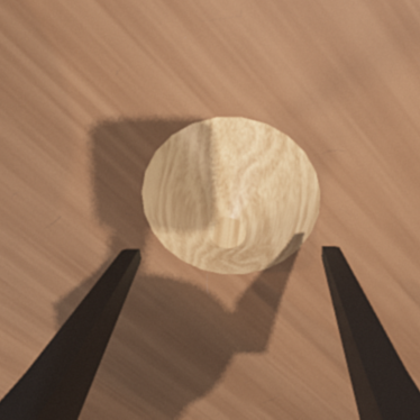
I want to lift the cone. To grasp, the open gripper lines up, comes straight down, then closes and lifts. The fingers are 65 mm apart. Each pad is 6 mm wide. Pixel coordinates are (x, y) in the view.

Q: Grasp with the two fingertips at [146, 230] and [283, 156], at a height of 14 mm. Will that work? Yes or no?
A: No
